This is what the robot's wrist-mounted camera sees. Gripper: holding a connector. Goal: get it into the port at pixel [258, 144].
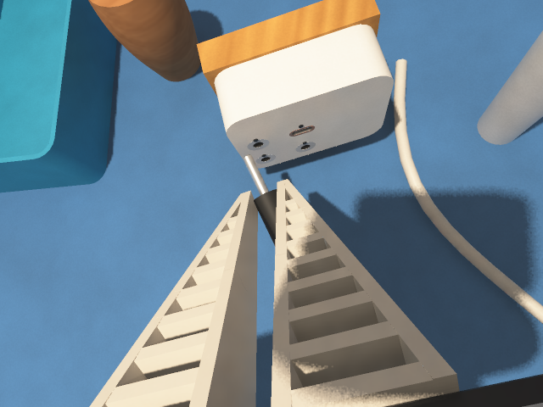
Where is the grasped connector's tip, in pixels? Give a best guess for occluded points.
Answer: (246, 155)

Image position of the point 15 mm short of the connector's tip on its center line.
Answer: (262, 188)

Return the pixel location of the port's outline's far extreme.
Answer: (258, 147)

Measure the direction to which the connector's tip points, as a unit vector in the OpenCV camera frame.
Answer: [-0.43, -0.90, 0.11]

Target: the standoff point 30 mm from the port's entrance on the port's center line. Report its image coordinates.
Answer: (275, 210)

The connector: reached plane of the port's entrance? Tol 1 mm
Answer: No

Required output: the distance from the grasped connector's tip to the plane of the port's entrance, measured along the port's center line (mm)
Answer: 5.5

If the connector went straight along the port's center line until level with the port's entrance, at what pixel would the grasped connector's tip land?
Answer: (243, 144)

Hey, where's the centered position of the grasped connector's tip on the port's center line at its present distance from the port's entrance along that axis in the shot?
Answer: (261, 156)

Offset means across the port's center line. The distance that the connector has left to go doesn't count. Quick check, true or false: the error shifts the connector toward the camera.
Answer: True

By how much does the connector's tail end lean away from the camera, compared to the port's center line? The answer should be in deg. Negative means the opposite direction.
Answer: 10

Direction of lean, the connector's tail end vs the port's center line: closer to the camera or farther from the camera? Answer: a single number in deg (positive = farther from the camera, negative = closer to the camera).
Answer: 10

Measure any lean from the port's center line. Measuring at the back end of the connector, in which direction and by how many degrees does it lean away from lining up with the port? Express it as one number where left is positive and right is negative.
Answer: -11°

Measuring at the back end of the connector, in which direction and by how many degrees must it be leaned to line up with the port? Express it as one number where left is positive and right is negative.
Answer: +11°
